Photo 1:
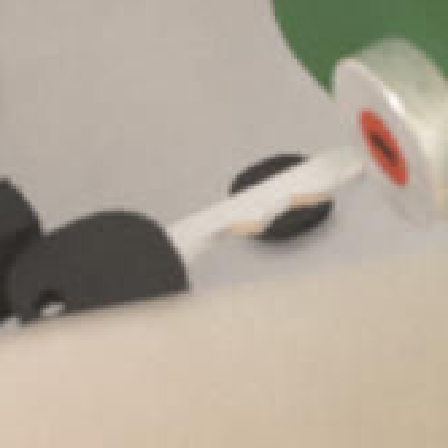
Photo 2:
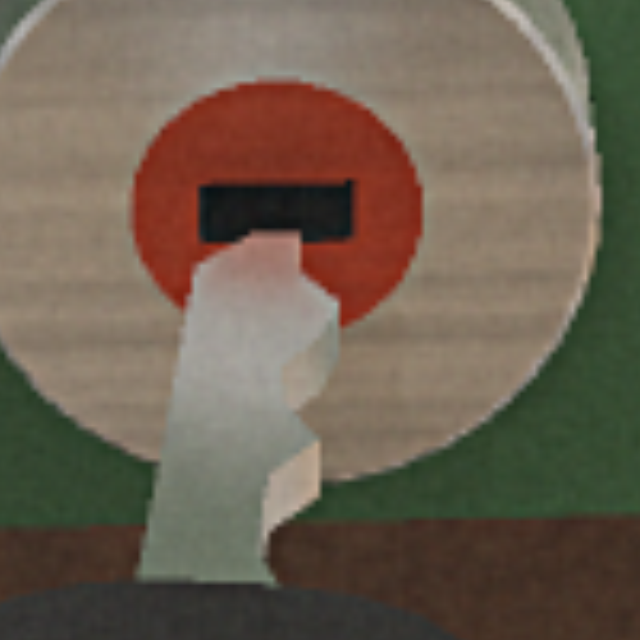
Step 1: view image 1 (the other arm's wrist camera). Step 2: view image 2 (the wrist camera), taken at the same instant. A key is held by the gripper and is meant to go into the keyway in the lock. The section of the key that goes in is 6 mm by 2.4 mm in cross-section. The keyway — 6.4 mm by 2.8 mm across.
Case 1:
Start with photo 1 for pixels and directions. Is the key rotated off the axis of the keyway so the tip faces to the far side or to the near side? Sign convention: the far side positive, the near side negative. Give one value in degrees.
-2.0
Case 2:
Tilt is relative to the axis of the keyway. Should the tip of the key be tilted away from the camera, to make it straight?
Yes
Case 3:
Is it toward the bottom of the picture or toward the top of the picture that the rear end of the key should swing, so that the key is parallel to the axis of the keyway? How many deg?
2.8° down
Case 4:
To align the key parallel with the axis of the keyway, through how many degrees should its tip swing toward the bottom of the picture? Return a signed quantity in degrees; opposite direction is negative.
-2.8
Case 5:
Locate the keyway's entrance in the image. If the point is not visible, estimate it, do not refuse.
(383, 147)
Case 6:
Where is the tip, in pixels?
(358, 161)
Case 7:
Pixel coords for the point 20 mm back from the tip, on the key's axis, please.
(225, 226)
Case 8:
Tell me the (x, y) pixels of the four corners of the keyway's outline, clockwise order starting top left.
(370, 127), (395, 154), (397, 167), (371, 140)
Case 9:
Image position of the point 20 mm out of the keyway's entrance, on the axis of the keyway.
(257, 216)
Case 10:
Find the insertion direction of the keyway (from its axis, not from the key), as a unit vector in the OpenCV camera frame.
[0.77, -0.44, 0.45]
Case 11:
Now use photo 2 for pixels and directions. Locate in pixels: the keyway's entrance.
(276, 212)
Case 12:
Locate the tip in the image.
(276, 260)
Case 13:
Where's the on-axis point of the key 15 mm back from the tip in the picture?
(248, 448)
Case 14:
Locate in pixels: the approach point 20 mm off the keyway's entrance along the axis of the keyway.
(270, 459)
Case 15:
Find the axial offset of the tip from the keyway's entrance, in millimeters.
4
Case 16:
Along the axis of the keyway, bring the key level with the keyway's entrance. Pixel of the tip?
(277, 212)
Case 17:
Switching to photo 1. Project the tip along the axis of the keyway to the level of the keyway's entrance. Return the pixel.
(383, 147)
